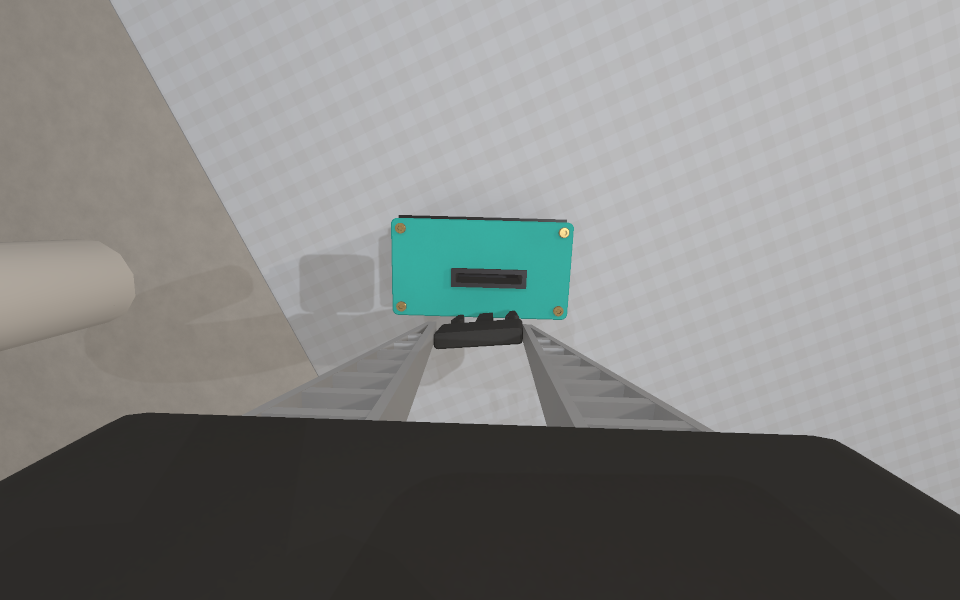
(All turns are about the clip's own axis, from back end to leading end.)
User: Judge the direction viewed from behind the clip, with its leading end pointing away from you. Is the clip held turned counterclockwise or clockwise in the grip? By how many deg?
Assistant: counterclockwise, 8 degrees

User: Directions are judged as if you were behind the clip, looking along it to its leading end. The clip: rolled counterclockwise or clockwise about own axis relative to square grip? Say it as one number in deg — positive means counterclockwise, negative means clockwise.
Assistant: 8
